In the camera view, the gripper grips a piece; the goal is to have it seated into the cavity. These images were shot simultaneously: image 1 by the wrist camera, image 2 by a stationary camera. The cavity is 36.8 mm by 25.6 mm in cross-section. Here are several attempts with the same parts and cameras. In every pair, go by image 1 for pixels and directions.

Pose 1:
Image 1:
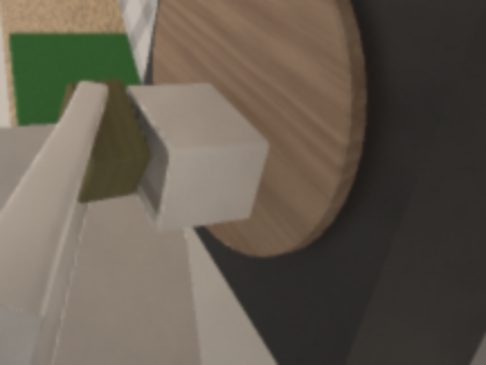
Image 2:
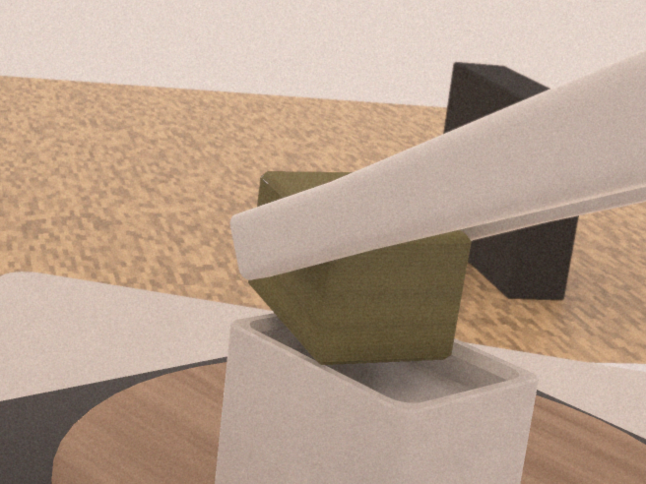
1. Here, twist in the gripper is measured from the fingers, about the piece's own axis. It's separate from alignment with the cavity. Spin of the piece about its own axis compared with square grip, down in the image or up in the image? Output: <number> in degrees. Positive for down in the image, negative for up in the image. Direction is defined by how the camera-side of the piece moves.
20

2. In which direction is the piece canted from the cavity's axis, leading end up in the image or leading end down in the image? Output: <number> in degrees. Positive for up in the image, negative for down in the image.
3

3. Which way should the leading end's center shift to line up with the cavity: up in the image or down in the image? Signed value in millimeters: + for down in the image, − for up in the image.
7.0

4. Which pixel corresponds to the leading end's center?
[128, 135]

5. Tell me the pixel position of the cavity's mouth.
[140, 153]

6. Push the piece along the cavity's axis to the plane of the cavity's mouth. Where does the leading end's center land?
[130, 134]

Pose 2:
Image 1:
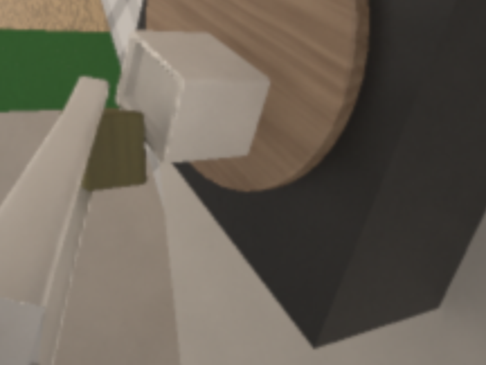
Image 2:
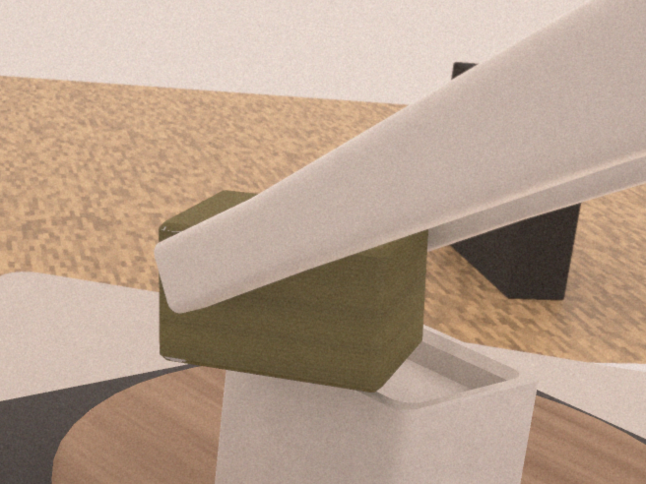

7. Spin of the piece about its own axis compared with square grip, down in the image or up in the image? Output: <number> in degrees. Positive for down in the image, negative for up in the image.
-29

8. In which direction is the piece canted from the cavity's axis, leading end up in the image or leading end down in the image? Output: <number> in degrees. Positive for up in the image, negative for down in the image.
1

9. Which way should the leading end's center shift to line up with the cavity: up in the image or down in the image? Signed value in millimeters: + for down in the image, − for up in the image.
-18.0

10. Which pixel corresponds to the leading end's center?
[127, 142]

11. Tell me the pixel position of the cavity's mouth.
[145, 92]

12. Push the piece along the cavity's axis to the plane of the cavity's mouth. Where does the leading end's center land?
[134, 142]

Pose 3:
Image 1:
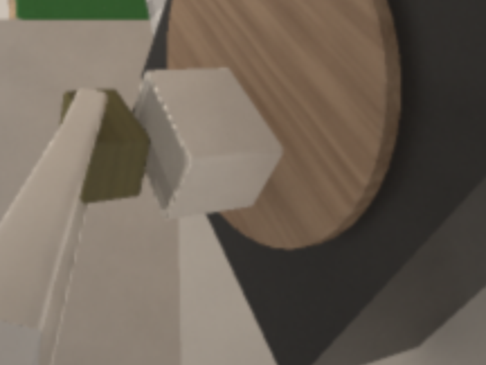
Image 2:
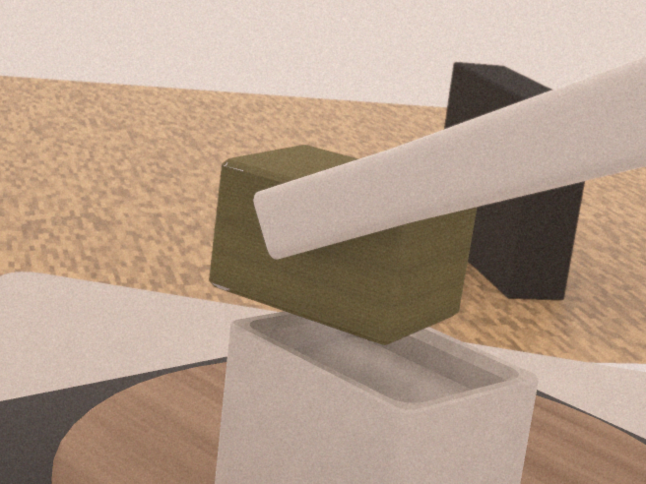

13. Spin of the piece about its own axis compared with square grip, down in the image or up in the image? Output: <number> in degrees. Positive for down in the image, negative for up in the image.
0

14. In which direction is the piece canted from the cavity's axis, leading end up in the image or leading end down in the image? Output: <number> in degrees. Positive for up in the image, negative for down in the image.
0

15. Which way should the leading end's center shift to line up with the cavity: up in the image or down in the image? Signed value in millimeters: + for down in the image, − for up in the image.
1.9

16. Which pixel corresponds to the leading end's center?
[127, 139]

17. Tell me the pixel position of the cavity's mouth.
[154, 141]

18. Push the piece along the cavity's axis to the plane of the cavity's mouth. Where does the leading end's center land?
[144, 137]

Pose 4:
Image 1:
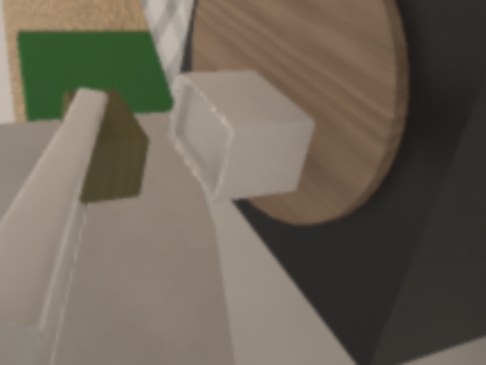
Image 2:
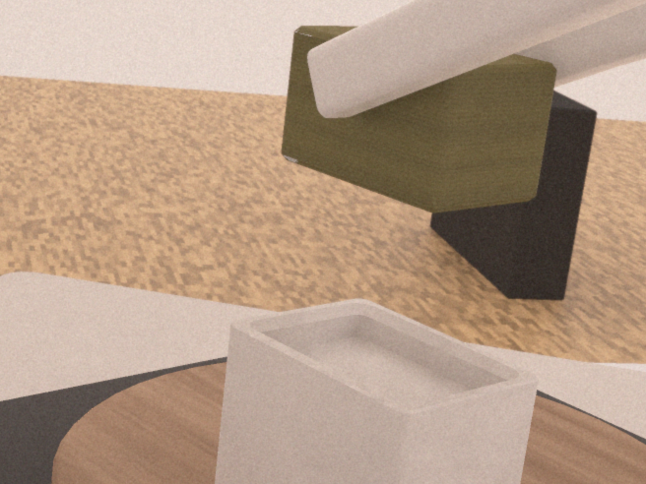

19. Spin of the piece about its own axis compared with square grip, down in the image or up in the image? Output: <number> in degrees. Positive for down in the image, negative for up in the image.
0

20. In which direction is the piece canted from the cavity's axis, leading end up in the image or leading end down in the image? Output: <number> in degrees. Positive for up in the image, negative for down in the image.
0

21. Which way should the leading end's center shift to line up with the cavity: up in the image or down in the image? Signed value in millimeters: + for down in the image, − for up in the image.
0.0

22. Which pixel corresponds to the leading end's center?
[128, 139]

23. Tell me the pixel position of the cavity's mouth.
[196, 133]

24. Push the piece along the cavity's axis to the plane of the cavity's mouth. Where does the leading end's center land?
[196, 133]

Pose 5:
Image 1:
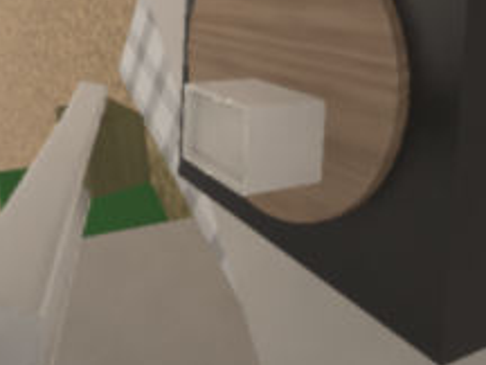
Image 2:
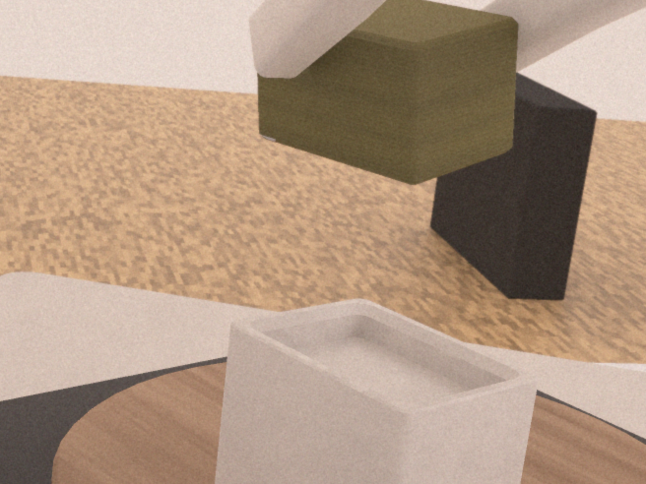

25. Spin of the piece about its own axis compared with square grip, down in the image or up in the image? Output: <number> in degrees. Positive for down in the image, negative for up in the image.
-19

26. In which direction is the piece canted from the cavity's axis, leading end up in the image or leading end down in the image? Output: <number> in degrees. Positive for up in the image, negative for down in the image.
9

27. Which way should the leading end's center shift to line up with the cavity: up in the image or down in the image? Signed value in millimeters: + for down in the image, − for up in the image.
3.5

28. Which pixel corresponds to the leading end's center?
[127, 134]

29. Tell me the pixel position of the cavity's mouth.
[211, 134]

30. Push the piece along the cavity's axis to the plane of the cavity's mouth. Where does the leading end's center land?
[201, 126]

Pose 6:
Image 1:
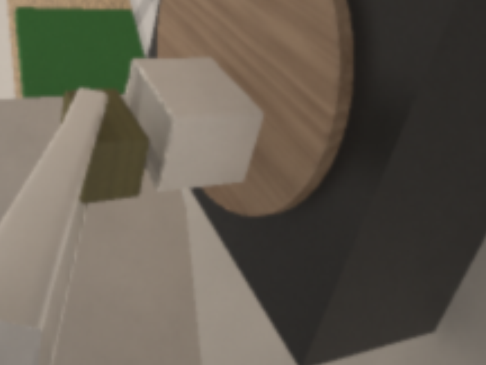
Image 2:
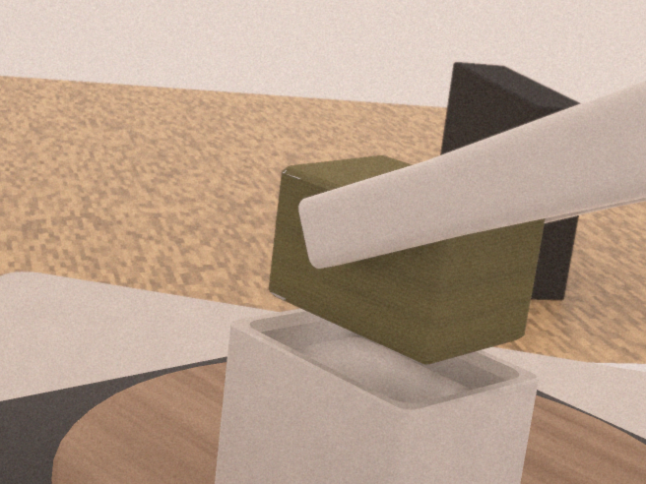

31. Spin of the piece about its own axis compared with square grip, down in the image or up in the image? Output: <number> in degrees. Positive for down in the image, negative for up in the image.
0

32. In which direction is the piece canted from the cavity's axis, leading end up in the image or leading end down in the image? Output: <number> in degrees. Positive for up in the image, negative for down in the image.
1

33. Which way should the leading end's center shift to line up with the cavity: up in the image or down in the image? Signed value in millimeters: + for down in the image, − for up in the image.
-6.3

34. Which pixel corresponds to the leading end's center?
[128, 139]

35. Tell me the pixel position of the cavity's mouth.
[144, 121]

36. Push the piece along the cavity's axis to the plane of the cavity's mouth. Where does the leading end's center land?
[147, 137]
